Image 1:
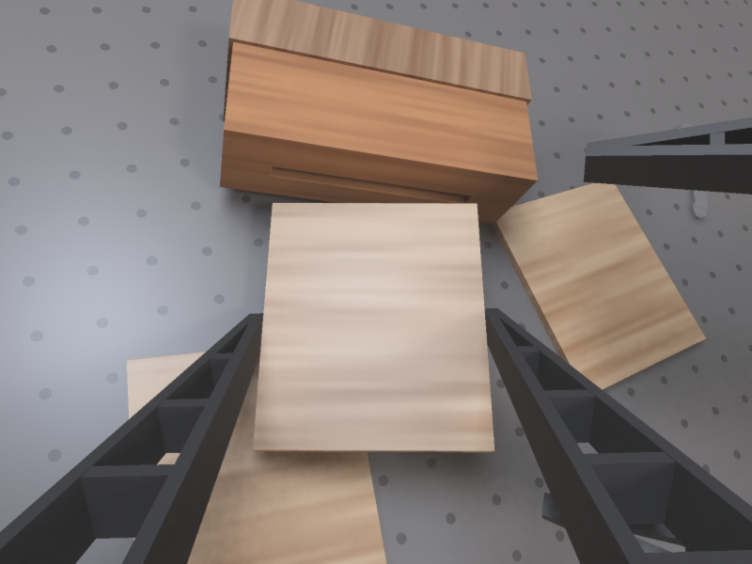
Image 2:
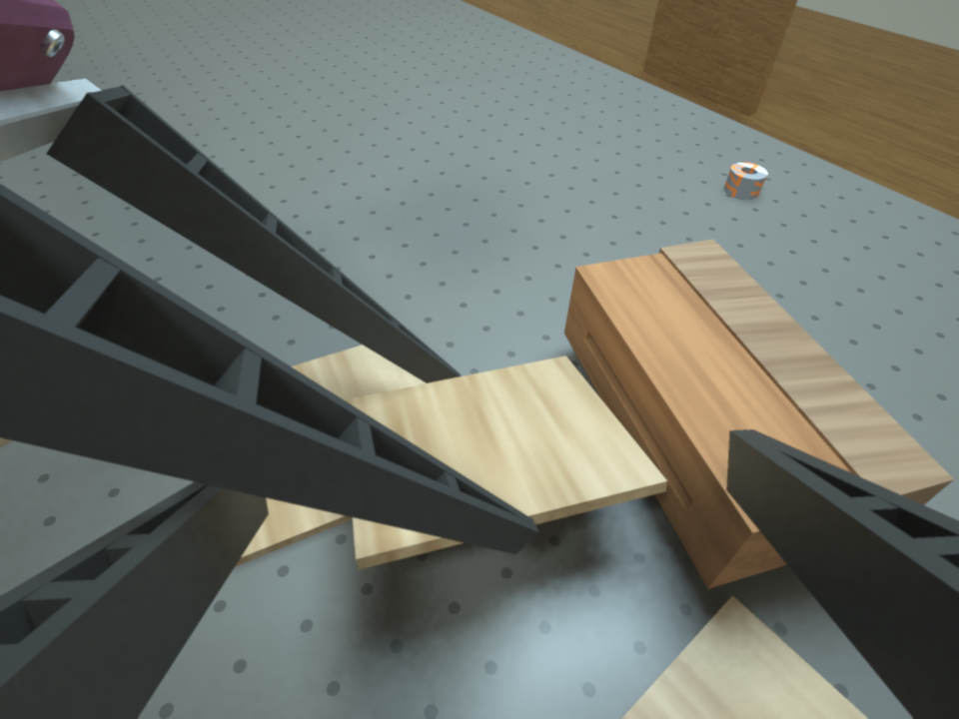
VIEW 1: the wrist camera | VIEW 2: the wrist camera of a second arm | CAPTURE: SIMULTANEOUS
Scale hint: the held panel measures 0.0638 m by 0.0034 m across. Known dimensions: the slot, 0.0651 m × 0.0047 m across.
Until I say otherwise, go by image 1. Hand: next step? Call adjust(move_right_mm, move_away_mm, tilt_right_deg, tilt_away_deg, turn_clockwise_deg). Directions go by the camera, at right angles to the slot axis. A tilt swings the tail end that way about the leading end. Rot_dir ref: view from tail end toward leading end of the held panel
adjust(-0.1, 0.2, 1, -1, 16)
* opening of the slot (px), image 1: (374, 186)
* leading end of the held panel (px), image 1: (374, 205)
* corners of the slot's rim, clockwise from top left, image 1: (272, 167), (470, 196), (464, 203), (270, 175)
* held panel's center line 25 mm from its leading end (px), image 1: (374, 279)
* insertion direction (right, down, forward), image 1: [-0.02, -0.92, 0.39]
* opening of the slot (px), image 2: (630, 408)
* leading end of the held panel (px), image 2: (608, 412)
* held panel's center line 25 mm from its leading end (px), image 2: (526, 430)
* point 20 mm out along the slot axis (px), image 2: (566, 422)
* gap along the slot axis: 7.1 mm
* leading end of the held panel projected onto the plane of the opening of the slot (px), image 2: (630, 407)
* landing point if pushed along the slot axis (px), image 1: (374, 186)
